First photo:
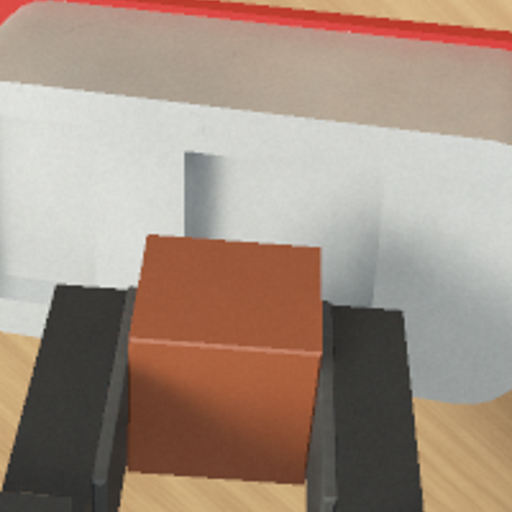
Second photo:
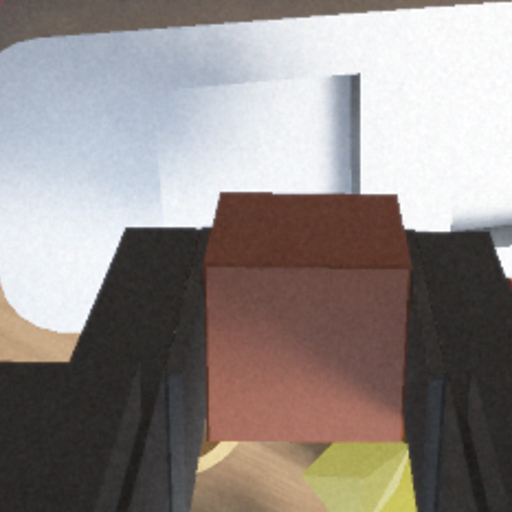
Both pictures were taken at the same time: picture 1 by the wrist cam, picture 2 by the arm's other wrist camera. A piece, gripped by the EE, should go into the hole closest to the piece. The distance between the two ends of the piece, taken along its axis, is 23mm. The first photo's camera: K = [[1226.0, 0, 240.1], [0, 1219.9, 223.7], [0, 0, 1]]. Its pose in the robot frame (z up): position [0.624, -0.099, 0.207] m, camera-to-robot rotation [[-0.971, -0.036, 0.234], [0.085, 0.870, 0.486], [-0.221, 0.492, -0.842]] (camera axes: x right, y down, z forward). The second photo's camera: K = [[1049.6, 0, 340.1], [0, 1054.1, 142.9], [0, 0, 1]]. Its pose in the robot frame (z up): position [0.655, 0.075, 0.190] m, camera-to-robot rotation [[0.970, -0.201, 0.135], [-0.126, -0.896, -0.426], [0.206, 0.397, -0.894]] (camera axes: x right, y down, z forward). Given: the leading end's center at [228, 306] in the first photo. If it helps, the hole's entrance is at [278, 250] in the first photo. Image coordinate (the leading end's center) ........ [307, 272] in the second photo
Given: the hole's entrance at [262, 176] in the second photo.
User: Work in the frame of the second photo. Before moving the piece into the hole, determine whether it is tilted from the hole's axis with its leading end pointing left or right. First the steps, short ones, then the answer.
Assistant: Leading end at [307, 272]
20 mm back along its center line: [306, 346]
If it were straight, that would be at [336, 355]
The difference has a component of 25.7 px left
At about 8.23 px/mm, that's 25.7 / 8.23 = 3.1 mm
Its rear end leans asin(3.1 / 20) = 9° that way, so its leading end points right
Answer: right
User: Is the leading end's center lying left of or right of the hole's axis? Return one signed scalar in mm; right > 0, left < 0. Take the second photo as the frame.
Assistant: 1.8
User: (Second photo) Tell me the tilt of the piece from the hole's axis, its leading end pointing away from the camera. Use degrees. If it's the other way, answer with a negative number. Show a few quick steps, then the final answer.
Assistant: Leading end at [307, 272]
20 mm back along its center line: [306, 346]
If it were straight, that would be at [336, 355]
The difference has a component of 17.1 px toward the camera
At about 6.73 px/mm, that's 17.1 / 6.73 = 2.5 mm
Its rear end leans asin(2.5 / 20) = 7° that way, so its leading end points away from the camera
Answer: 7
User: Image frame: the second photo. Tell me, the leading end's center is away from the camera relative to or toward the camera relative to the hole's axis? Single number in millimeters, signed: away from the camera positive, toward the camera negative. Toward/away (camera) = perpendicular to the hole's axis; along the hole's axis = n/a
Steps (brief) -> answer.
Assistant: The second photo: leading end at [307, 272], hole at [262, 176]
The first photo: leading end at [228, 306], hole at [278, 250]
Let g be the gap along the axis, d the offset away from the second photo's camera, and s the offset to the right in the second photo
s ≈ 1.8 mm
In the second photo it looks 14.6 mm out along the axis: 0.45 g + 0.89 d - 0.01 s = 14.6
In the first photo it looks 10.1 mm out along the axis: 0.55 g - 0.73 d + 0.42 s = 10.1
Solving: g = 23.2 mm, d = 4.7 mm
Answer: 4.7
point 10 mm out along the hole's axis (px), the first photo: [266, 283]
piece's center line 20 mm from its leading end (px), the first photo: [221, 402]
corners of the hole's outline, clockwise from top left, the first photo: [184, 150], [385, 176], [368, 344], [183, 315]
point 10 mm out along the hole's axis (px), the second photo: [271, 205]
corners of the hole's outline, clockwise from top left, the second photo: [151, 91], [360, 73], [361, 253], [169, 276]
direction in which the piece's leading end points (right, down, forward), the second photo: [-0.02, -0.33, 0.94]
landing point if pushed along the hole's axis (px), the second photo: [281, 198]
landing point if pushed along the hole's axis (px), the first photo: [262, 226]
